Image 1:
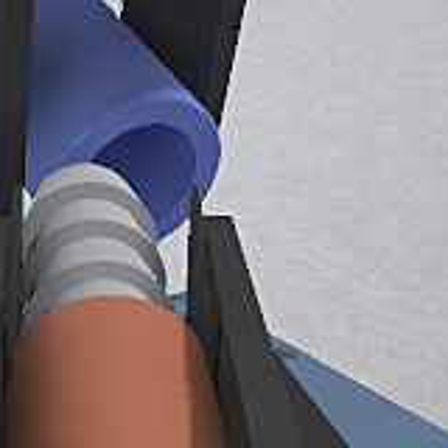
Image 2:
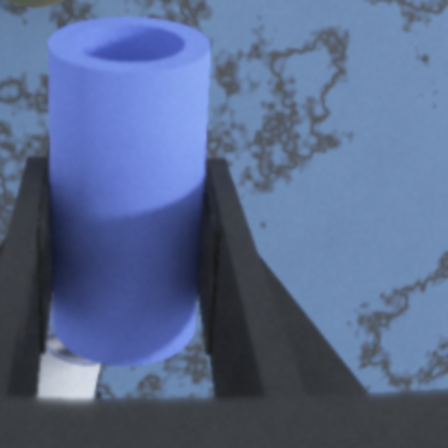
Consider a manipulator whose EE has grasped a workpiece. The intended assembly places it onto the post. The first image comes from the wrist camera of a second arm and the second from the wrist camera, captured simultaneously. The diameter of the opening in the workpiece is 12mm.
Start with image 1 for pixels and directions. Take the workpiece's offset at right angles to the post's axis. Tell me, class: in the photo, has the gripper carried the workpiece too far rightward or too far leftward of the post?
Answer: It has carried it too far rightward.
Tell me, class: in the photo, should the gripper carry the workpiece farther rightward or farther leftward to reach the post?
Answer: It should carry it farther leftward.
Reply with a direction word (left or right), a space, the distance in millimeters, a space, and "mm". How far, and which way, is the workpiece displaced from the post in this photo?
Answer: right 5.2 mm
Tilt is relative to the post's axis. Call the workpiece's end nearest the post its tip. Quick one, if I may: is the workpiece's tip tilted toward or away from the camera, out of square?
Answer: Away
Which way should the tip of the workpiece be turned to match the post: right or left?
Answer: Left
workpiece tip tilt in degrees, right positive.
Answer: 20
